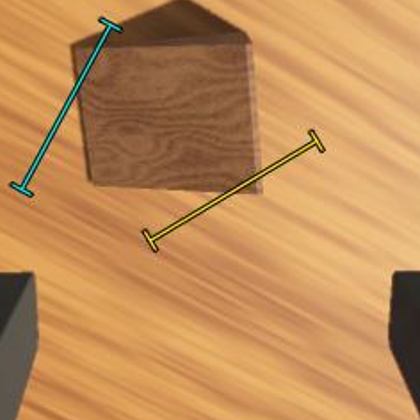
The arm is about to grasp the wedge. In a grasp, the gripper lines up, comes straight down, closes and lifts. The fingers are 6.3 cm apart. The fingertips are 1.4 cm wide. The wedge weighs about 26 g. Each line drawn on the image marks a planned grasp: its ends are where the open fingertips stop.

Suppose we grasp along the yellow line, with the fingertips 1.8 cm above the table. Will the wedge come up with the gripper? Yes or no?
No
